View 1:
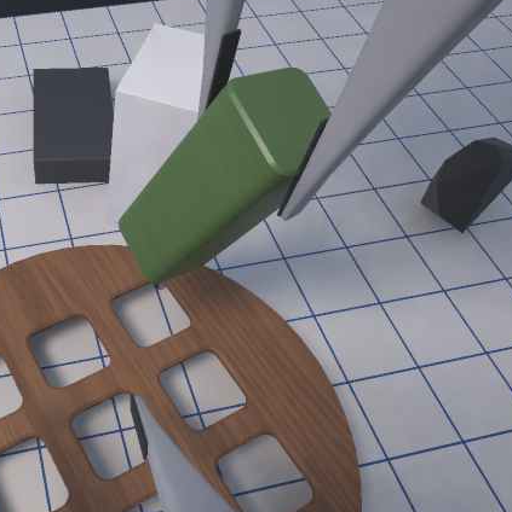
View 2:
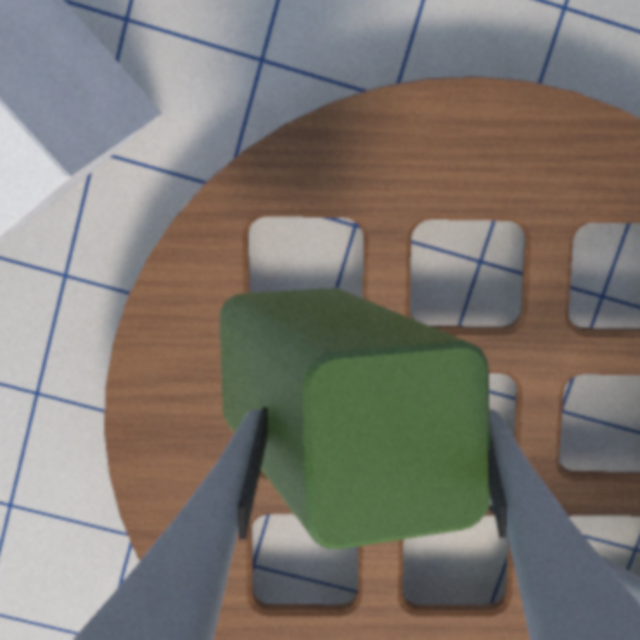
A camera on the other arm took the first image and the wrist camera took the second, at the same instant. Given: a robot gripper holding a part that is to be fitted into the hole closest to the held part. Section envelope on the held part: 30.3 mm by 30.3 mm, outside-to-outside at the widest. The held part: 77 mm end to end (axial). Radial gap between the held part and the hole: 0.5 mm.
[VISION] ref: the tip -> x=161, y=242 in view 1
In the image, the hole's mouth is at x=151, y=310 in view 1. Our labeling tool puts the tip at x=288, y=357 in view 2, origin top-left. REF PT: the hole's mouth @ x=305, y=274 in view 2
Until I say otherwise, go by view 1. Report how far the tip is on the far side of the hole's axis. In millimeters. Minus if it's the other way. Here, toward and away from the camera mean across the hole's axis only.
-2
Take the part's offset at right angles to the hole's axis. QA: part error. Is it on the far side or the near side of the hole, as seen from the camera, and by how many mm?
Near side, 2 mm
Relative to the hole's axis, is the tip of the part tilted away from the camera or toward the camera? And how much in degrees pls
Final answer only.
6° away
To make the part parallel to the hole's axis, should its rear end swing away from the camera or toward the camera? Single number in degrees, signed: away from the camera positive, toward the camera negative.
6
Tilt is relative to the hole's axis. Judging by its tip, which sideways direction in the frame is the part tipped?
Left
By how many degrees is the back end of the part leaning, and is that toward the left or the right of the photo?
20°, toward the right.
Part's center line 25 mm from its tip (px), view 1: x=193, y=212
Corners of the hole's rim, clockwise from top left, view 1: x=107, y=298, x=161, y=274, x=196, y=322, x=140, y=349
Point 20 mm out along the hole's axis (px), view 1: x=156, y=287
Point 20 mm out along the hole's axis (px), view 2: x=300, y=297
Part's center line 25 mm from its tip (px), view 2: x=316, y=379
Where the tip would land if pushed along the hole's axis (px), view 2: x=304, y=284
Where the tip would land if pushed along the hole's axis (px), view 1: x=146, y=312
